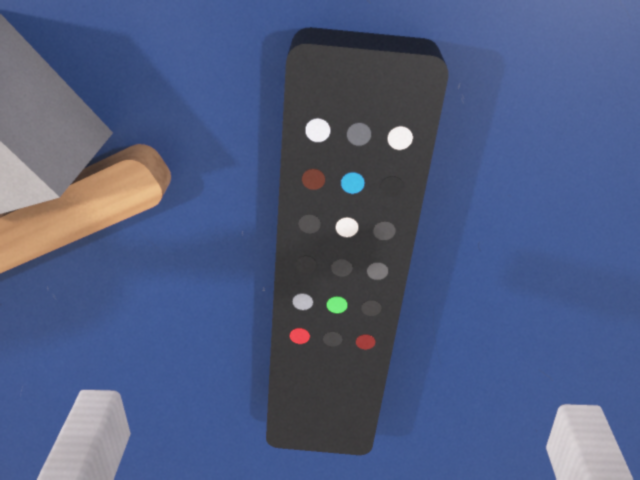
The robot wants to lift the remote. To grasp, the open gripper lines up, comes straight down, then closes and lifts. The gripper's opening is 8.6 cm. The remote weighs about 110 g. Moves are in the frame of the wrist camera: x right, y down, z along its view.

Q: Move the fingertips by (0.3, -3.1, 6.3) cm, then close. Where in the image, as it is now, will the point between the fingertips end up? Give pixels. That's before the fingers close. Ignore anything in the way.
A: (340, 257)

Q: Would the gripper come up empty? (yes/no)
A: yes

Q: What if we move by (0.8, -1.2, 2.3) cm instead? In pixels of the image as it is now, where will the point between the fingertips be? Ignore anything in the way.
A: (368, 339)

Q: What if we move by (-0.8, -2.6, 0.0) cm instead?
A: (298, 291)

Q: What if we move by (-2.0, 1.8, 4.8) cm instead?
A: (259, 434)

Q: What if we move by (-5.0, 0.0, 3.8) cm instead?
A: (143, 377)

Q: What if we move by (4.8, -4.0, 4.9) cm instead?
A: (500, 225)

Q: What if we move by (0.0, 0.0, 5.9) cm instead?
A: (331, 360)

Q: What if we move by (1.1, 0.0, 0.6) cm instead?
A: (386, 411)
